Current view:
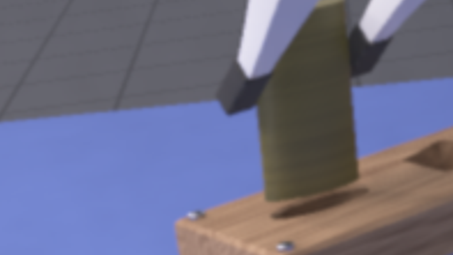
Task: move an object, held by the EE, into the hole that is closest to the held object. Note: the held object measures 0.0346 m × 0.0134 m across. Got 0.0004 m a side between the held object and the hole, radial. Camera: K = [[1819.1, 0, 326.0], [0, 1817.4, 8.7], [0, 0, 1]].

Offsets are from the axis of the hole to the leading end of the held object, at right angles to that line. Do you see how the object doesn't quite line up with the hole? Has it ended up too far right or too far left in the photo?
It's ended up too far left.

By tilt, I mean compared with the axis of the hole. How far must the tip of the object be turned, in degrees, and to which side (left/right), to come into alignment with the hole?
3.0 degrees, right

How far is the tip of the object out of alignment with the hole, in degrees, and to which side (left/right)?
3.0 degrees, left
